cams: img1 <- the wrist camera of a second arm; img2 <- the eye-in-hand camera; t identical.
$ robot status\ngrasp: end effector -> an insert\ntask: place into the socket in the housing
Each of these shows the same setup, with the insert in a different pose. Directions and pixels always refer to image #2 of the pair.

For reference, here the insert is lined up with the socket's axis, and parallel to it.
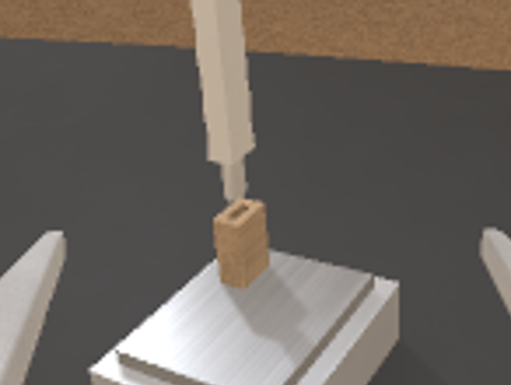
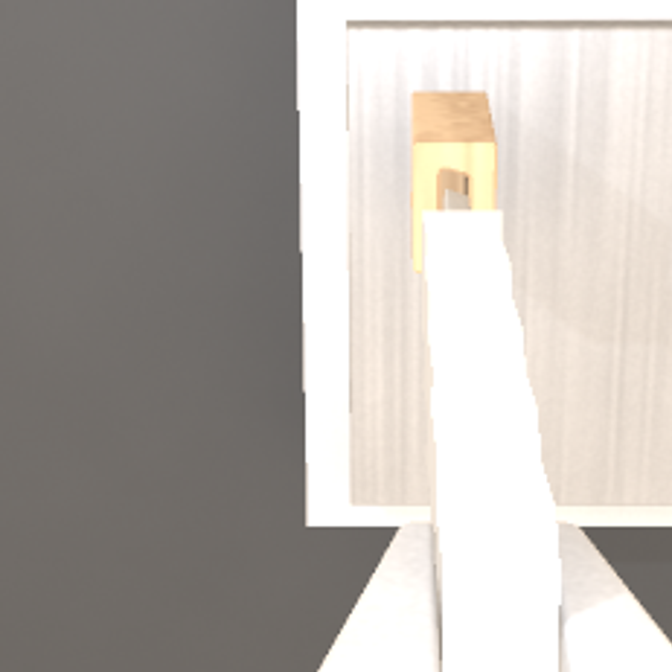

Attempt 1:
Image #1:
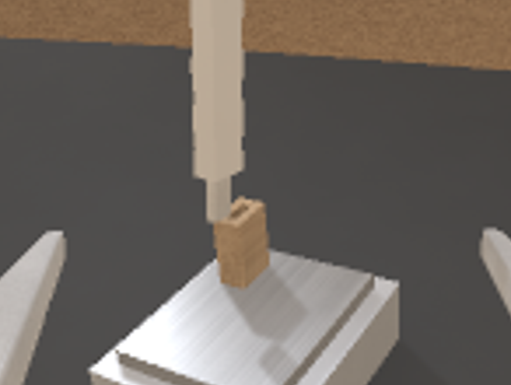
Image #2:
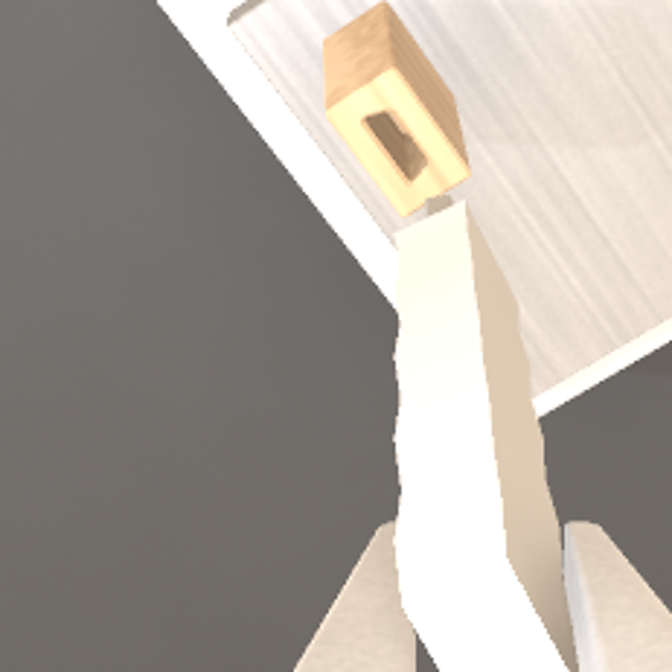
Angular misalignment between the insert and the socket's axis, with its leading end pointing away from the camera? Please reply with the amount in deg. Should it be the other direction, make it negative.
7
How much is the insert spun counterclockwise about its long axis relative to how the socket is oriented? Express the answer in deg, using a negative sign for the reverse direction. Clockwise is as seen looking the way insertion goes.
-7
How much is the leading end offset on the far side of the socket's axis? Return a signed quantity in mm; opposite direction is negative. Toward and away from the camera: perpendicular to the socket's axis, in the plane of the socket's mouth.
9
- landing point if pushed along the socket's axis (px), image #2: (450, 213)

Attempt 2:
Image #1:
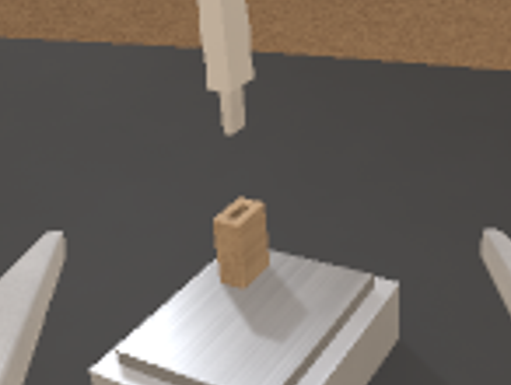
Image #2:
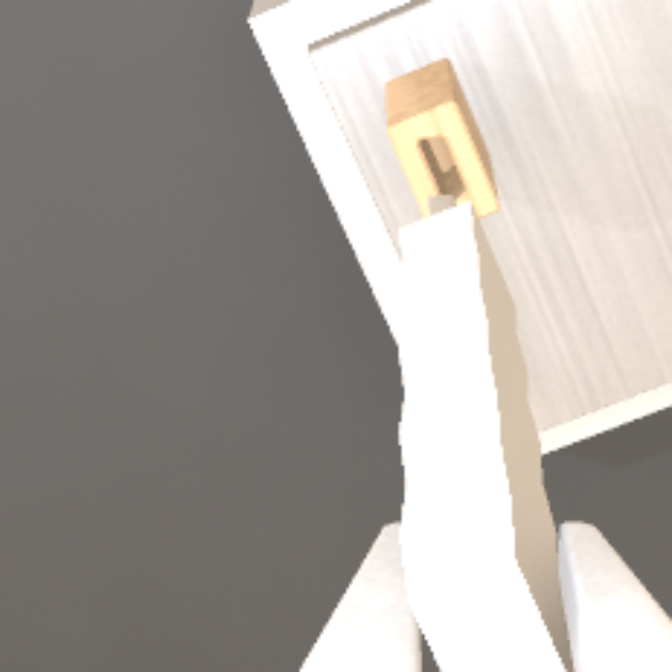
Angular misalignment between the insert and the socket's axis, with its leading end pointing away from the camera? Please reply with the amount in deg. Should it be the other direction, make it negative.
0
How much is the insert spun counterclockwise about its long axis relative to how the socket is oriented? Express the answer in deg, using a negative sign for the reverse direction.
0
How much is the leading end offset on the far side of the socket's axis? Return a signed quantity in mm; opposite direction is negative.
-2
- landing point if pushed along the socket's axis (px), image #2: (444, 154)
